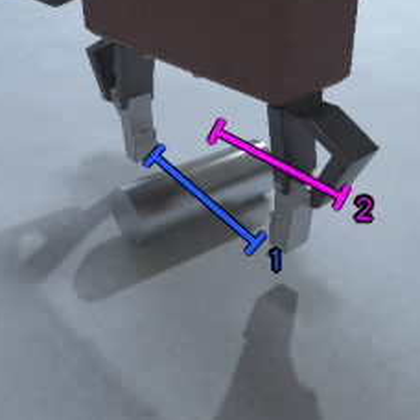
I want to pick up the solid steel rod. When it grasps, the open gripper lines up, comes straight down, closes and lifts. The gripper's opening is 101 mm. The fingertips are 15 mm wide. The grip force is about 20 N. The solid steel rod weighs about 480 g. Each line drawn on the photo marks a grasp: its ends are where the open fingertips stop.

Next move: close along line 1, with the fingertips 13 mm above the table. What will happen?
It's held firmly, and lifts cleanly.
